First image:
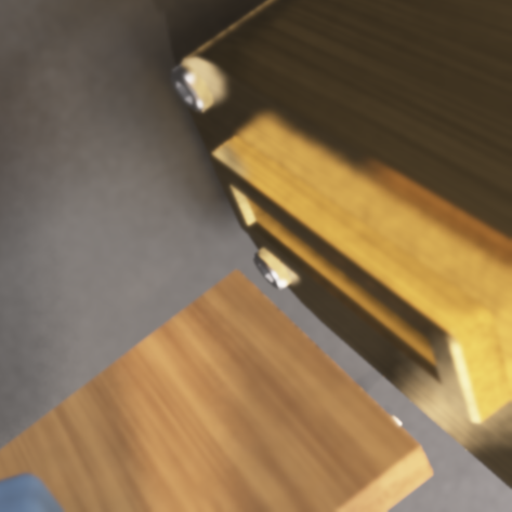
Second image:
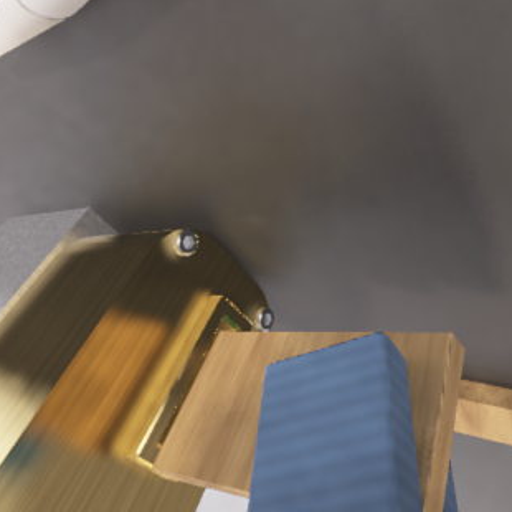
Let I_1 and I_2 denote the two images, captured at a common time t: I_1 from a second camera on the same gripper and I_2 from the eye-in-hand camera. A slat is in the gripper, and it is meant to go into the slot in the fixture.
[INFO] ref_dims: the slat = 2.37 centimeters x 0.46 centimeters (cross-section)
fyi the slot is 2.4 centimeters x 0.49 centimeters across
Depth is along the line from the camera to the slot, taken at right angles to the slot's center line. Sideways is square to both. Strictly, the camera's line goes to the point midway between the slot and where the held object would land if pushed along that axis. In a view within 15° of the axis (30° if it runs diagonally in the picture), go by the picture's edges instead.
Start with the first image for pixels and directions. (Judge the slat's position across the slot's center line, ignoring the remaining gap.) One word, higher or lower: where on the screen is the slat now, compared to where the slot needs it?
lower

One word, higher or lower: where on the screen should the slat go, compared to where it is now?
higher

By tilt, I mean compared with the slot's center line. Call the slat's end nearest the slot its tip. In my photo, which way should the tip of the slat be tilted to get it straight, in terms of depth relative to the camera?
Away from the camera

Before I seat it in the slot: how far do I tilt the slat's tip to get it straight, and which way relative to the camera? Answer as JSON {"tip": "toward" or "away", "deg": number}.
{"tip": "away", "deg": 4}
